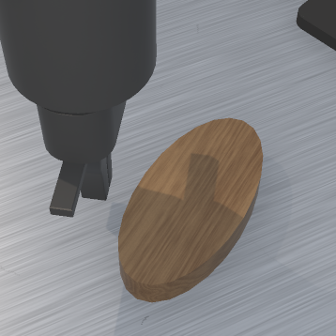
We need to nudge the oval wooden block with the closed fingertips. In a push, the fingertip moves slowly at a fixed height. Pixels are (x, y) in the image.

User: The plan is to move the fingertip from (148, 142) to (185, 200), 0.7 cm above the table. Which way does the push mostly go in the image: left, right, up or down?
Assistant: down

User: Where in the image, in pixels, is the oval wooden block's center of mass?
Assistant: (193, 204)

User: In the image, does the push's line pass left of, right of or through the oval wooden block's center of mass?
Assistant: Through it

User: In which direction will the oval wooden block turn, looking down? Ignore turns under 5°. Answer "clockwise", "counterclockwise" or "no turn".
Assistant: no turn
